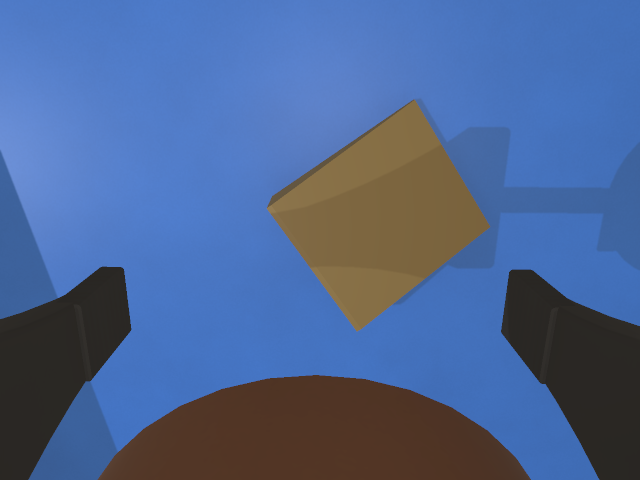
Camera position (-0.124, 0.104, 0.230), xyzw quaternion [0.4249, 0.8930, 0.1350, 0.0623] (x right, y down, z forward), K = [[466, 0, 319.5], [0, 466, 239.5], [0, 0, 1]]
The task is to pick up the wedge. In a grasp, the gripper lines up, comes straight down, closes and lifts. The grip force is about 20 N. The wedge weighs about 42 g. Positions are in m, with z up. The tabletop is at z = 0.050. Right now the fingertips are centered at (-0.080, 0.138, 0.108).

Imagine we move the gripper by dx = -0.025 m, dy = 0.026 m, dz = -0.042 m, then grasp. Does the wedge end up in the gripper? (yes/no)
no
